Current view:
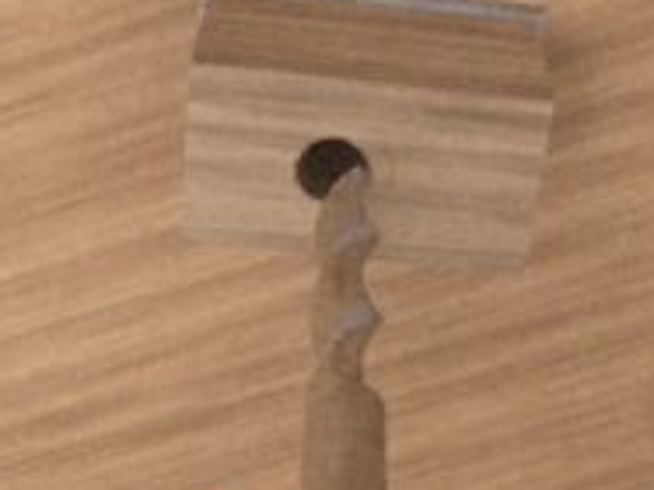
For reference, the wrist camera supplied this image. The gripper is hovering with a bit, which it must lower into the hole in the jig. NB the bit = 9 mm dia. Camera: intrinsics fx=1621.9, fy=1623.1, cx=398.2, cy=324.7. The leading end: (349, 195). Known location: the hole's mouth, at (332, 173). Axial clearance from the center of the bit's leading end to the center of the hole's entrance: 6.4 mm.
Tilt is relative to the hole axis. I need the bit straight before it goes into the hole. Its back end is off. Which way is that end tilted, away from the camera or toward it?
Toward the camera.
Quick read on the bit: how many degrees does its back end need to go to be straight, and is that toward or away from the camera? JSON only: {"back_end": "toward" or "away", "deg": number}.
{"back_end": "away", "deg": 2}
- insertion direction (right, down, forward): [-0.01, -0.52, 0.86]
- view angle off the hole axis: 26 deg
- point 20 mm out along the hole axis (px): (328, 239)
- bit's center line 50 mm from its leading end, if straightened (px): (341, 394)
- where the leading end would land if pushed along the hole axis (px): (350, 175)
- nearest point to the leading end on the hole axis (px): (331, 193)
